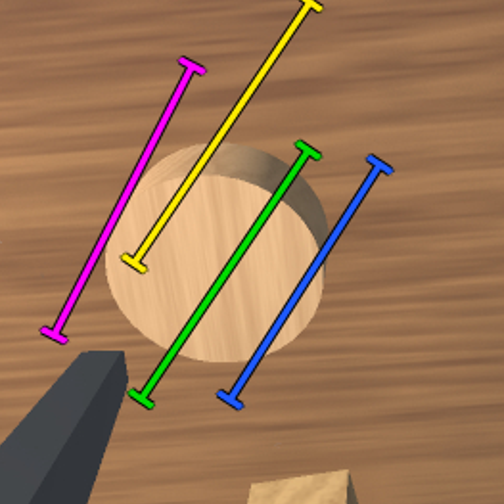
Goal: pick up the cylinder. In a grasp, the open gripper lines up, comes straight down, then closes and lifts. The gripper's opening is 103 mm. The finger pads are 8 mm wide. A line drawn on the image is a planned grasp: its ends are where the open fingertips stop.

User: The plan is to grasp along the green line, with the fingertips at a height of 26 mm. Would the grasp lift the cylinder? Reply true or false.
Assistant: false
